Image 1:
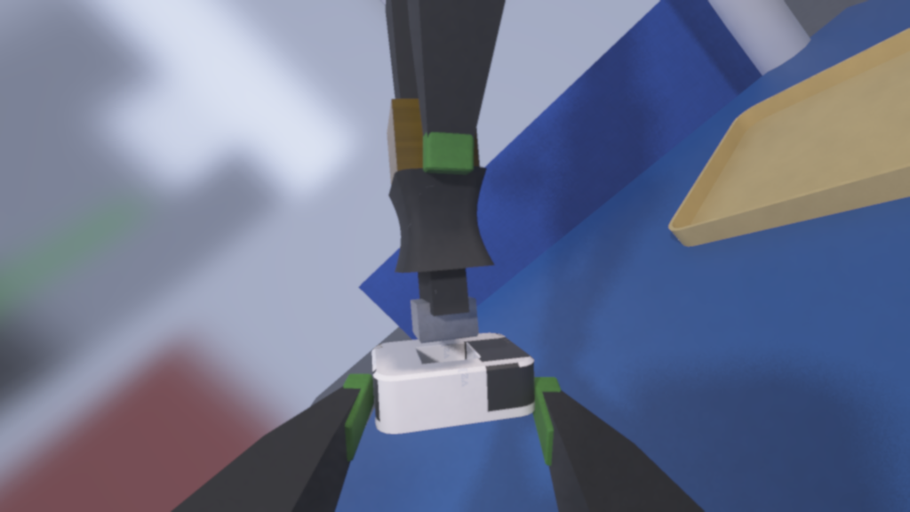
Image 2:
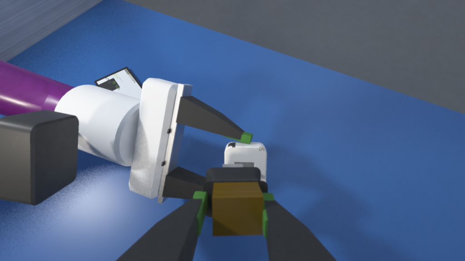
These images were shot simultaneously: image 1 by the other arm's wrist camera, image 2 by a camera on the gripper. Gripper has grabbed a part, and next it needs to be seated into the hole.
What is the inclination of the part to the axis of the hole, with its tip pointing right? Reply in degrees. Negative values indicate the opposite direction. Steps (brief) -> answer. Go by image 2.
Tip at (232,173)
50 mm back along its center line: (236,202)
If it were straight, that would be at (228,204)
The difference has a component of 7.1 px right
At about 1.61 px/mm, that's 7.1 / 1.61 = 4.4 mm
Its rear end leans asin(4.4 / 50) = 5° that way, so its tip points left
So: -5
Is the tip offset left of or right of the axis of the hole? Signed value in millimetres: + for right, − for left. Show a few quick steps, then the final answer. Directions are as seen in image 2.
Tip at (232,173), hole at (244,172)
Gap along the axis ≈ 8.4 mm
Pushed straight in, it lands at (232,169)
Its miss has a component of 11.5 px left
Scale that way ≈ 1.12 px/mm
Offset = 11.5 / 1.12 = 10.3 mm
So: -10.3
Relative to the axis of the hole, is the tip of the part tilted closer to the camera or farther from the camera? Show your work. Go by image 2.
If it were straight, the part would be seen about 23° from end-on
It's seen about 21° from end-on
Its rear end leans 23 - 21 = 2° closer to the camera, so its tip points farther from the camera
So: farther
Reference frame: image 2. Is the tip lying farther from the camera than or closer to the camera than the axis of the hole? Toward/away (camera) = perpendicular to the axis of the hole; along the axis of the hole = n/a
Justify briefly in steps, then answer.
Image 2: tip at (232,173), hole at (244,172)
Image 1: tip at (444,335), hole at (446,352)
Let g be the gap along the axis, d the offset away from image 2's camera, and s the offset to the right in image 2
s ≈ -10.3 mm
In image 2 it looks 0.7 mm out along the axis: 0.38 g + 0.92 d + 0.07 s = 0.7
In image 1 it looks 4.9 mm out along the axis: 0.96 g + 0.04 d + 0.29 s = 4.9
Solving: g = 8.3 mm, d = -1.9 mm
So: closer
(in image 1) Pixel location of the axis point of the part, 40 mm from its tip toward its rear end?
(433,202)
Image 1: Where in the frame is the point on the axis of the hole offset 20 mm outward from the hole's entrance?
(443,291)
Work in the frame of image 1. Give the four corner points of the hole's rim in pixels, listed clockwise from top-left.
(415,347), (466,342), (480,357), (422,363)
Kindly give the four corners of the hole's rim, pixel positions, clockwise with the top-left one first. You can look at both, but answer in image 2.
(234,162), (254,162), (254,181), (234,181)
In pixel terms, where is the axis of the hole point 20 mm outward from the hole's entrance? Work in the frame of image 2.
(244,181)
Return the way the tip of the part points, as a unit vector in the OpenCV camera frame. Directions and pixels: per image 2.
[-0.05, -0.16, 0.99]
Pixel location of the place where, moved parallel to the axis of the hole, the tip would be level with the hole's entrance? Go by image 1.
(445,362)
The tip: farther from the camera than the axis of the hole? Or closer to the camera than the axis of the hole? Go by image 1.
closer
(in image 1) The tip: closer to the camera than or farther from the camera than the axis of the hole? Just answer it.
closer
